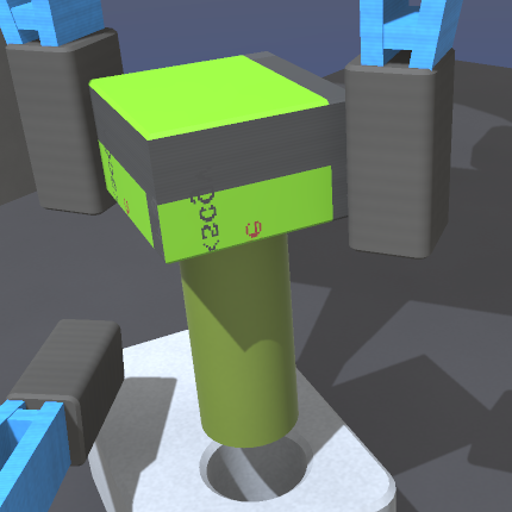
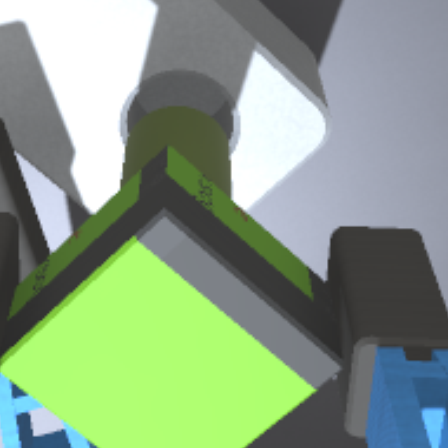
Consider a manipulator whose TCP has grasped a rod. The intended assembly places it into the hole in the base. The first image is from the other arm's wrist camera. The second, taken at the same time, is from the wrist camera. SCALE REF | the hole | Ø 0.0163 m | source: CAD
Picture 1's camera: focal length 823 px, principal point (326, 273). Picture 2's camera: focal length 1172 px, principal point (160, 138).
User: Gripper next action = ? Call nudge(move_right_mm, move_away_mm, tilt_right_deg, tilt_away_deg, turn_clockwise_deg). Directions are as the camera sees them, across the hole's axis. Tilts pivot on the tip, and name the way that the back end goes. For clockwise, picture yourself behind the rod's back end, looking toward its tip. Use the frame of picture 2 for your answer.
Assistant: nudge(0.2, -0.2, 0, 0, 0)
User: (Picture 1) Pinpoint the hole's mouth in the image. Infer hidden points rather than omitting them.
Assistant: (256, 460)
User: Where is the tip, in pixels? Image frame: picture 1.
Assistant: (250, 415)
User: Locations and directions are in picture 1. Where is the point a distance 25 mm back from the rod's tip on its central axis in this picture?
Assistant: (235, 274)
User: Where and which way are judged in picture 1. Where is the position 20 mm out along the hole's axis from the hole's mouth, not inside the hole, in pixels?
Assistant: (246, 357)
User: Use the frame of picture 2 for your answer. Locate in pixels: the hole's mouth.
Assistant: (180, 126)
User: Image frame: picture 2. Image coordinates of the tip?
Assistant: (177, 154)
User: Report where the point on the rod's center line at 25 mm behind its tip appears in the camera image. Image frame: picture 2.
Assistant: (173, 240)
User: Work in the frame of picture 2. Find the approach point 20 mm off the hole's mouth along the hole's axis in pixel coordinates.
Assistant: (178, 186)
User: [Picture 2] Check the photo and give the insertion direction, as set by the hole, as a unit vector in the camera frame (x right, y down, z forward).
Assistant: [0.03, -0.42, 0.91]
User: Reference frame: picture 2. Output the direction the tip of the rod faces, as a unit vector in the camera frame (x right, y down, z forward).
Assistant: [0.03, -0.42, 0.91]
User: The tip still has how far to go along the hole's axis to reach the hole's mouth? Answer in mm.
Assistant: 9 mm
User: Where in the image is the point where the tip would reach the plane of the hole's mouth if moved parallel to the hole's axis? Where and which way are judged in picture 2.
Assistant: (178, 127)
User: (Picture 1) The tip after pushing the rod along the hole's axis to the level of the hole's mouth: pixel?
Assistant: (254, 461)
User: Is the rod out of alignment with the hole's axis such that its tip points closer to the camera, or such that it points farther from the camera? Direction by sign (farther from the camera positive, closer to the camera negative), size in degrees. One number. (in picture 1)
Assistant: 0
